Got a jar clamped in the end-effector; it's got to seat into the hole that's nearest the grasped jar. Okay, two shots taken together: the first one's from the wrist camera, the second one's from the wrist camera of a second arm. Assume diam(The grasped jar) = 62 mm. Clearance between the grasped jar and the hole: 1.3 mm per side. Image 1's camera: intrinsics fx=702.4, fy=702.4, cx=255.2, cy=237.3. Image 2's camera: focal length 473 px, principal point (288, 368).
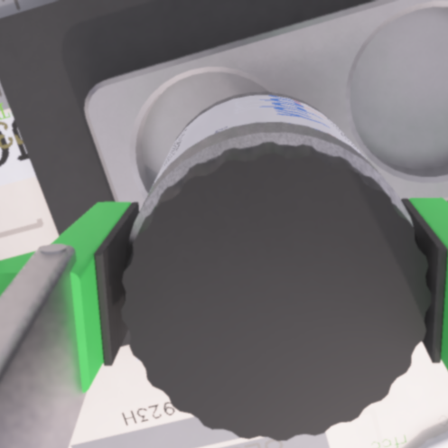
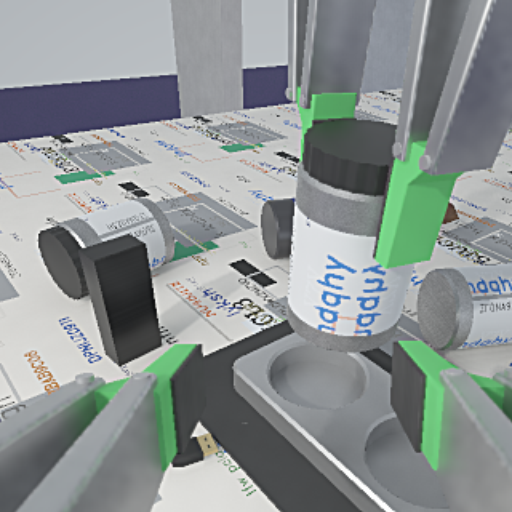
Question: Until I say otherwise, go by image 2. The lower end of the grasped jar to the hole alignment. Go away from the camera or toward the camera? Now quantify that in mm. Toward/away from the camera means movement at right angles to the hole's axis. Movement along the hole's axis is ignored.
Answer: 15 mm away
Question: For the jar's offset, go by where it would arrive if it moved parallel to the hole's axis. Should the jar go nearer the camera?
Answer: No
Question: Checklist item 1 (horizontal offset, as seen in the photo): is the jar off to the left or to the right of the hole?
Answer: Right
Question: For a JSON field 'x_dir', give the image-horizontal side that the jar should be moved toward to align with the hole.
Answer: left
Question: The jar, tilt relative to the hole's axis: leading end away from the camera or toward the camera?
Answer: Away
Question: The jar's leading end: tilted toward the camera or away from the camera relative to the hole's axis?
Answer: Away
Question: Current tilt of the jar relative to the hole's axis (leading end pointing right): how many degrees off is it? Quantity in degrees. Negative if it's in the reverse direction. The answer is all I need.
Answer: -1
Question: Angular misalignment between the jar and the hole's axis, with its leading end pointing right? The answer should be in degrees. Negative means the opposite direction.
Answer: -1
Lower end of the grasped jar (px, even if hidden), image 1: (260, 189)
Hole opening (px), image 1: (216, 156)
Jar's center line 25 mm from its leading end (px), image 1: (263, 210)
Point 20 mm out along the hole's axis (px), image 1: (212, 166)
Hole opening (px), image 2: (318, 372)
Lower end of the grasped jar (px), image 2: (341, 318)
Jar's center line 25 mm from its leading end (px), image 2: (347, 280)
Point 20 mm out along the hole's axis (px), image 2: (321, 348)
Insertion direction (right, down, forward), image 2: [-0.05, 0.76, 0.65]
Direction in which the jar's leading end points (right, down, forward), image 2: [-0.07, 0.73, 0.68]
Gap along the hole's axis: 55 mm
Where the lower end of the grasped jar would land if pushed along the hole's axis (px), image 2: (330, 389)
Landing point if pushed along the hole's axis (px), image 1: (261, 156)
